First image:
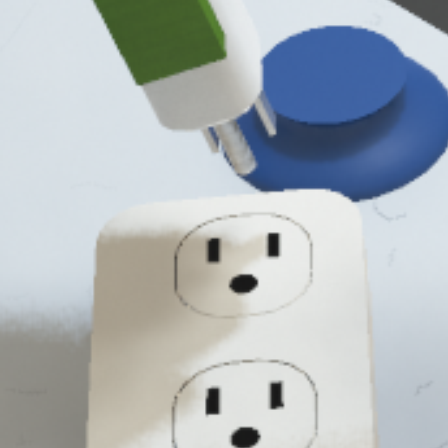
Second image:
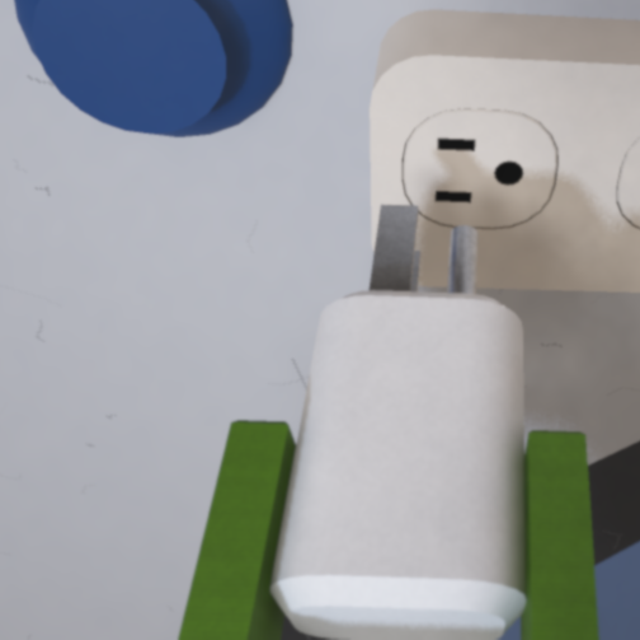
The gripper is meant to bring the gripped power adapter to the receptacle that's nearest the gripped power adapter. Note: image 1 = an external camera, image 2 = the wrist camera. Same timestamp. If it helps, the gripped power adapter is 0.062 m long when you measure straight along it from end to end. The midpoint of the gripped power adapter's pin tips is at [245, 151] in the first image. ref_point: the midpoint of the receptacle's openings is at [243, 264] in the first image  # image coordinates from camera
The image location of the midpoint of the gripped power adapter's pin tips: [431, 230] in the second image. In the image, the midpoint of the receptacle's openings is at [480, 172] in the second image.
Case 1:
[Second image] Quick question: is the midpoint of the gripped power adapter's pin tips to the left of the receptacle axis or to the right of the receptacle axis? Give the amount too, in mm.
left, 9.4 mm

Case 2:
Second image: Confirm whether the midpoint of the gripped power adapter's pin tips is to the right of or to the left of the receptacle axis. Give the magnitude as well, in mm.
left, 9.4 mm

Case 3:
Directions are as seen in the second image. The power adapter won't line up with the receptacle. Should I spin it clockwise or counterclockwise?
Spin it 2° clockwise.

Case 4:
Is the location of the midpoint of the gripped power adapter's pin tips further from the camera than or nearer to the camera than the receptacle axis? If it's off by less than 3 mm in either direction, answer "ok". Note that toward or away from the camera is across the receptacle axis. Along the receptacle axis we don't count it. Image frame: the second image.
nearer

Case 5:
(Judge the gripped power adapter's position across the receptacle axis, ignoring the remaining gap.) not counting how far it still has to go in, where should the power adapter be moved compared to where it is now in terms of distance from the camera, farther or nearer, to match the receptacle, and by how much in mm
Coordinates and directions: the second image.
farther, 3.7 mm

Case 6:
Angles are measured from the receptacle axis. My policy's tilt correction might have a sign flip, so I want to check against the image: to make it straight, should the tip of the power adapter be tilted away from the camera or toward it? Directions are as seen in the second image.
The tip should be tilted away from the camera.

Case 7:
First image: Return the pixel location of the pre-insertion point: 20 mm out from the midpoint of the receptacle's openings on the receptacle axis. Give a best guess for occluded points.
[232, 195]

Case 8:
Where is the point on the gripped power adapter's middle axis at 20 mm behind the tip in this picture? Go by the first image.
[210, 80]

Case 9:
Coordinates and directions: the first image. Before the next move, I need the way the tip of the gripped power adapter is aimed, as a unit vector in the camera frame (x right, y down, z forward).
[0.27, 0.73, 0.63]

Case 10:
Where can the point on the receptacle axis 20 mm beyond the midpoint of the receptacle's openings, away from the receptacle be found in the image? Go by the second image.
[483, 233]

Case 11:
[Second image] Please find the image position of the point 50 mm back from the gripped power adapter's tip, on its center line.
[406, 527]

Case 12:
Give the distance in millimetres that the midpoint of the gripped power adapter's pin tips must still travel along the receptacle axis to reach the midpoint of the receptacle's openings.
23.6 mm

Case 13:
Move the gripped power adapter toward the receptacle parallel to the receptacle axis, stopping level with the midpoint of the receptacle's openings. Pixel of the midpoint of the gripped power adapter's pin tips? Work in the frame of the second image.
[433, 157]

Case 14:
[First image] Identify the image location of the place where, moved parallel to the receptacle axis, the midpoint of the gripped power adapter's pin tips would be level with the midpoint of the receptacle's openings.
[258, 232]
